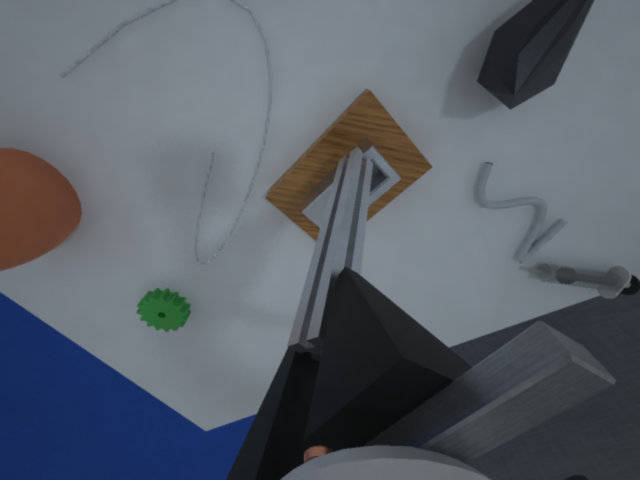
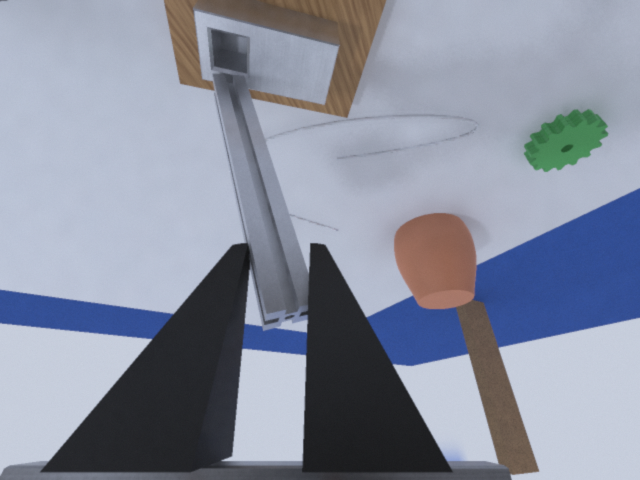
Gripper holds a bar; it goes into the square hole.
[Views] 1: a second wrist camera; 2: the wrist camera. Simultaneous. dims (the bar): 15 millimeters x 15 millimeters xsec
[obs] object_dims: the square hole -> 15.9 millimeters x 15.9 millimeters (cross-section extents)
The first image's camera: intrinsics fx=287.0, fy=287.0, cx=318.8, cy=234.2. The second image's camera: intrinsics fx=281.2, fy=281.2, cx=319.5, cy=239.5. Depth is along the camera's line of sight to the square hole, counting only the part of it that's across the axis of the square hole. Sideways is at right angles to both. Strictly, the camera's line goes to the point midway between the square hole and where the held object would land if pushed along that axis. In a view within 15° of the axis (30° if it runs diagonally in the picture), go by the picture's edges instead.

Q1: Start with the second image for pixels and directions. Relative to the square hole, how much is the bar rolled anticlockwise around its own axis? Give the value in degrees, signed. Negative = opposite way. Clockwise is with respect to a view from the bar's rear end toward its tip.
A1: -0.7
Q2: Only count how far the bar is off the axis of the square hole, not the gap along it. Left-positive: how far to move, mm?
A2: 4.8 mm
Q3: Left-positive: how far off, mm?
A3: -4.8 mm
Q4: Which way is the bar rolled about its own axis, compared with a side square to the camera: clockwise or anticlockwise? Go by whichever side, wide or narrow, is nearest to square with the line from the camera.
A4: clockwise
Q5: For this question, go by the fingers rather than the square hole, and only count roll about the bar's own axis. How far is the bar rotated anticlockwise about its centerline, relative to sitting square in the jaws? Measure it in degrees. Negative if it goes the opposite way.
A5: -13.4
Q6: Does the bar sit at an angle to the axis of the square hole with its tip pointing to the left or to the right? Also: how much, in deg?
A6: left, 16.2°
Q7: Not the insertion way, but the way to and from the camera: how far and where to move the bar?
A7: 15.0 mm closer to the camera
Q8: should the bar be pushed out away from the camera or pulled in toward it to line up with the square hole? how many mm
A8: pulled in toward the camera, 15.0 mm
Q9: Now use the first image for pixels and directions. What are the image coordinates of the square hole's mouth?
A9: (370,178)
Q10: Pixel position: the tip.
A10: (355,162)
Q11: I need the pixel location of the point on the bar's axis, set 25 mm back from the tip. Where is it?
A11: (351,184)
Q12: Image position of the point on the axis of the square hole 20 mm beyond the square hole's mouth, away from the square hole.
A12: (376,189)
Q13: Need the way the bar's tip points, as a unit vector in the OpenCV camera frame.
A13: [0.19, -0.68, 0.71]
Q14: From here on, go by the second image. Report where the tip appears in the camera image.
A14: (229,89)
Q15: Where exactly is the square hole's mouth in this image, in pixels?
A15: (229,54)
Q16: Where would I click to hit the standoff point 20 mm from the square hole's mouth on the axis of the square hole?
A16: (221,76)
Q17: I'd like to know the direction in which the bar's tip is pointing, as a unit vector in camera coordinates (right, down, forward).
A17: [-0.31, -0.82, 0.49]
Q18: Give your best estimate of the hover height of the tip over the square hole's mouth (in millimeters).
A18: 2.7 mm
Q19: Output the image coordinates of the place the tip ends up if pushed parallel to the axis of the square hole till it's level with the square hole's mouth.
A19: (230,86)
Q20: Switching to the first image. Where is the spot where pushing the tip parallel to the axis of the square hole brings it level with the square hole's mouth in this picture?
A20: (355,161)
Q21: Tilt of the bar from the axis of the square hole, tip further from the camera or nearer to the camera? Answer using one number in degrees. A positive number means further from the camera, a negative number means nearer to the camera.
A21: -6.9
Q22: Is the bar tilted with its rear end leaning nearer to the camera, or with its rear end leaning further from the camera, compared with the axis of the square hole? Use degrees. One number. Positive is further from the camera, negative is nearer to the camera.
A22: +6.9
